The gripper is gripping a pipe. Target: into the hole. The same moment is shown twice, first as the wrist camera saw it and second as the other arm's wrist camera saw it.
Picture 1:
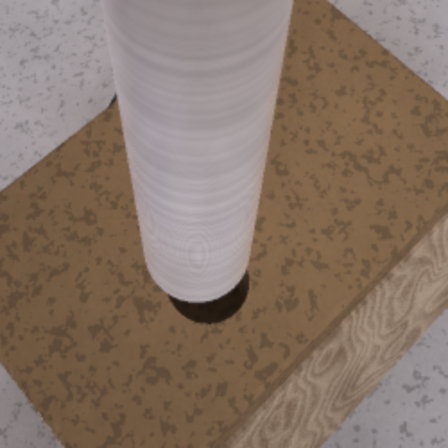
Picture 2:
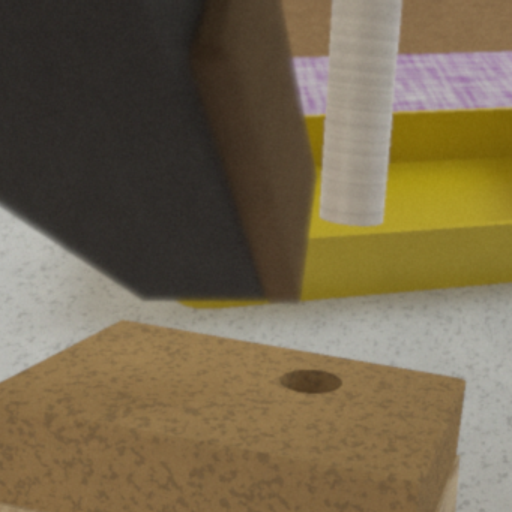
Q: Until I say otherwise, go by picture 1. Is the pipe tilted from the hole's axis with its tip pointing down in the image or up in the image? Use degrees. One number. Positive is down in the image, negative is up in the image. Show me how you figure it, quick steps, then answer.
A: Tip at (197,248)
30 mm back along its center line: (197,141)
If it were straight, that would be at (197,141)
The difference has a component of 0.0 px down in the image
At about 10.45 px/mm, that's 0.0 / 10.45 = 0.0 mm
Its rear end leans asin(0.0 / 30) = 0° that way
Final answer: 0
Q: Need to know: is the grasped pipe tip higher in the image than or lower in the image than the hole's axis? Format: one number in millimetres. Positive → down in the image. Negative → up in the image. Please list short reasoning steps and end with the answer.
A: Tip at (197,248), hole at (207,280)
Gap along the axis ≈ 34.9 mm
Pushed straight in, it lands at (197,320)
Its miss has a component of 39.2 px down in the image
Scale that way ≈ 6.62 px/mm
Offset = 39.2 / 6.62 = 5.9 mm
Final answer: +5.9
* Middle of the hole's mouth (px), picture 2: (311,381)
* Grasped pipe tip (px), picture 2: (351,218)
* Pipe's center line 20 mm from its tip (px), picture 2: (359,114)
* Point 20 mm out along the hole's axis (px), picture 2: (316,290)
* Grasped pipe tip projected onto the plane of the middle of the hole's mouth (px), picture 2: (339,380)
